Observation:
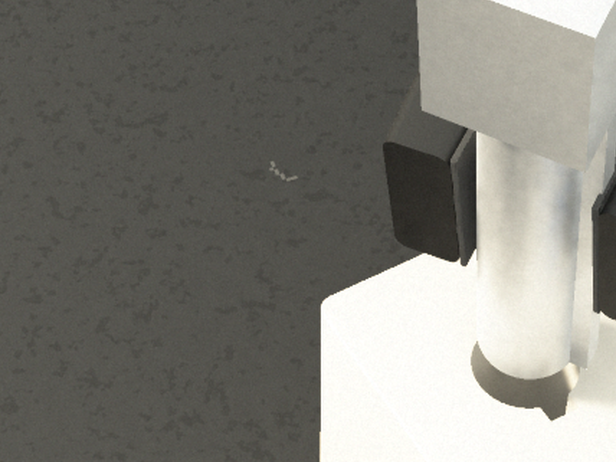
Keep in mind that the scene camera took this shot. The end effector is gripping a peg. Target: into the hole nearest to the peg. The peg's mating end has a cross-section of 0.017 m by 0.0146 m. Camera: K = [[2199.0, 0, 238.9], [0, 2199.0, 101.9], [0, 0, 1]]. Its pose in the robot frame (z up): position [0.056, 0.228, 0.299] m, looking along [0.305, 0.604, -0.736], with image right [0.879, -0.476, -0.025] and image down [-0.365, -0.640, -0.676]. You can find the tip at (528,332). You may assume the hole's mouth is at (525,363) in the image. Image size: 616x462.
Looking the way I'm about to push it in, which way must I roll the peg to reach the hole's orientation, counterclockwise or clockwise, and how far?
Clockwise, 33°.

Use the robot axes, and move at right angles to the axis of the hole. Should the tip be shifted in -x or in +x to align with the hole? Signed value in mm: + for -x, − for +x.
1

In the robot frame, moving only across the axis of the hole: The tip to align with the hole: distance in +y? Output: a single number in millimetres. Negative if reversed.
-1

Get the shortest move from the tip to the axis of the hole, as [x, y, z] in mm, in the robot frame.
[-1.1, -1.4, 0.0]

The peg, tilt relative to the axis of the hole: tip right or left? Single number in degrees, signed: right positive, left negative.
2

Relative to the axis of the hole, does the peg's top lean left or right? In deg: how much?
2 deg left

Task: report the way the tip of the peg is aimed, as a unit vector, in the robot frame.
[0.14, 0.11, -0.98]

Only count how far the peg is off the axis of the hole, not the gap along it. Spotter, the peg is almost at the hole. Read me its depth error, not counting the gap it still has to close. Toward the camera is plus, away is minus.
-2 mm

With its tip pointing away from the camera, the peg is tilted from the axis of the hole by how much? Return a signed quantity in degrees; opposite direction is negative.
10
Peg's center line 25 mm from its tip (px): (531,246)
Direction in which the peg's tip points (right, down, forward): [0.09, 0.54, 0.83]
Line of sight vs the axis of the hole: 36 deg
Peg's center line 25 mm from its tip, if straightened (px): (542,220)
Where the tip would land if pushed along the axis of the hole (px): (526,353)
